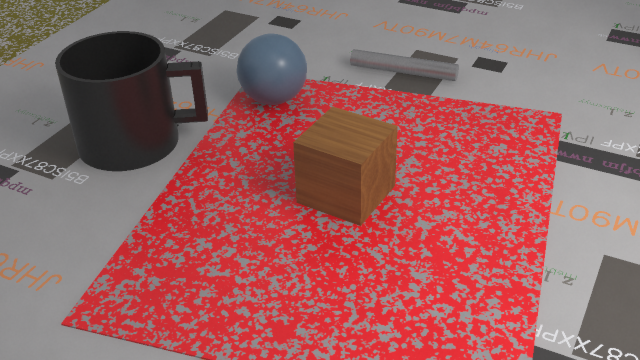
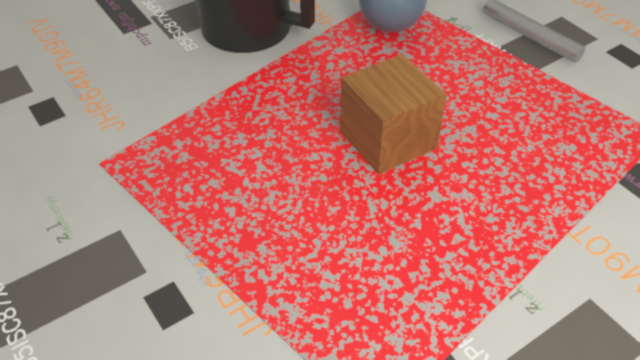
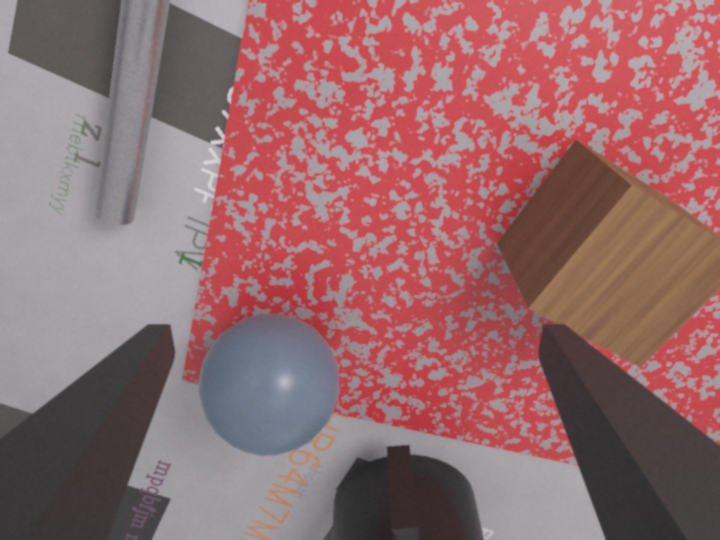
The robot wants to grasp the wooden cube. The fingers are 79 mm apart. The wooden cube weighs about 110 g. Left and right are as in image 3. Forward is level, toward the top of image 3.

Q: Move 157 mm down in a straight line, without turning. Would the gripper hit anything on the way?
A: Yes.
